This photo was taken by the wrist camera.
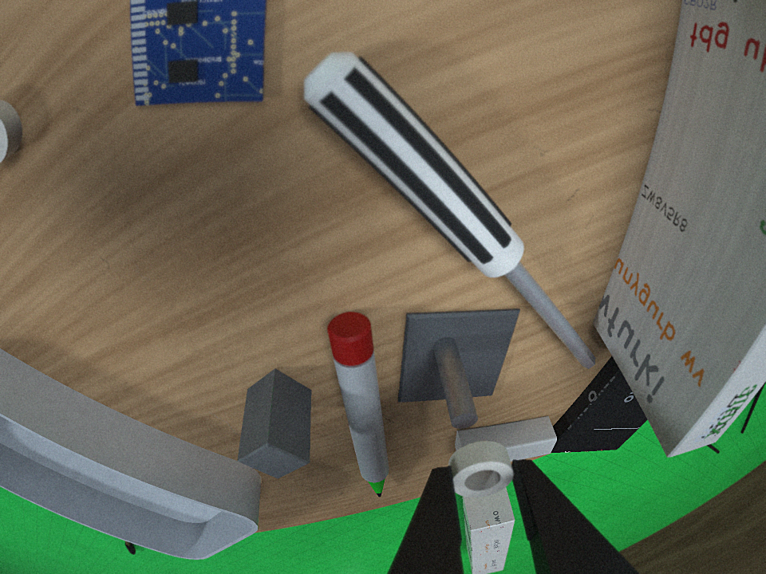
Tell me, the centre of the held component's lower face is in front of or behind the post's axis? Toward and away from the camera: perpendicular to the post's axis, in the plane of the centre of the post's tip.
behind

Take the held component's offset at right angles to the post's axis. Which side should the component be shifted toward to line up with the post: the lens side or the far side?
the lens side

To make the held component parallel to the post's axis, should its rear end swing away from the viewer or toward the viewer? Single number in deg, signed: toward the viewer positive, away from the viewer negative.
-10

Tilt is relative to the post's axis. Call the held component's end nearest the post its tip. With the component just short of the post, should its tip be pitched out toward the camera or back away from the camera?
Out toward the camera
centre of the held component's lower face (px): (478, 459)
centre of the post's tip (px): (464, 421)
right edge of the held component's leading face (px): (507, 452)
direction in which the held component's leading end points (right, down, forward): [-0.01, -0.49, 0.87]
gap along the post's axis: 11 mm
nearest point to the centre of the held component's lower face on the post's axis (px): (472, 453)
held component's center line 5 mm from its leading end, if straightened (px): (482, 474)
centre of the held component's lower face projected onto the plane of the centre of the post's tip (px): (470, 428)
